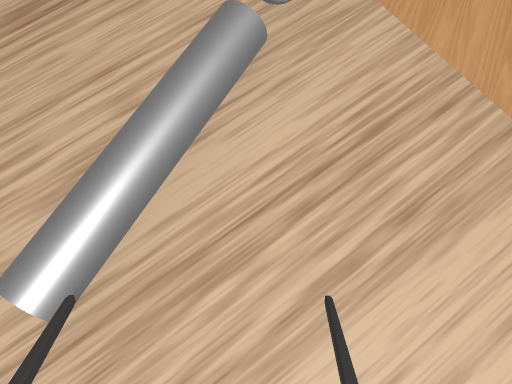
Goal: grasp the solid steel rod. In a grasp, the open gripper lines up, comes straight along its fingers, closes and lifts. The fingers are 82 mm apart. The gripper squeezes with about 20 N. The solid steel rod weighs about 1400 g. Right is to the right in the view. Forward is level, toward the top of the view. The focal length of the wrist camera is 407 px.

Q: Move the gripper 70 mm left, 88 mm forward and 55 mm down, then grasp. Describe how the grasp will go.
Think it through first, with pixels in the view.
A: Open fingertips: (13, 143) and (166, 143)
Their height above the table: 22 mm
Way in: a finger hits the solid steel rod at (164, 152).
Answer: A finger hits the solid steel rod on the way in.

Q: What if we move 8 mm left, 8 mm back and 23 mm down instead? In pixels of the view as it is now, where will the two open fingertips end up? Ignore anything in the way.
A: (76, 327) and (295, 327)

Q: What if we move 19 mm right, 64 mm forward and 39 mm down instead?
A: (171, 171) and (343, 171)

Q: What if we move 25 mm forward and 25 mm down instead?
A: (110, 244) and (311, 244)

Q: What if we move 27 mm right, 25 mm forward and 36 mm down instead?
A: (181, 250) and (371, 250)

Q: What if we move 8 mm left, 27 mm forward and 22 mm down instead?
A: (90, 236) and (293, 237)

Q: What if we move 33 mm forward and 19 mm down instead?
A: (108, 219) and (312, 219)

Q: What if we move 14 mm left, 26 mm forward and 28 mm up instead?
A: (1, 193) and (285, 193)

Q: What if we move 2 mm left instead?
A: (70, 298) and (319, 299)
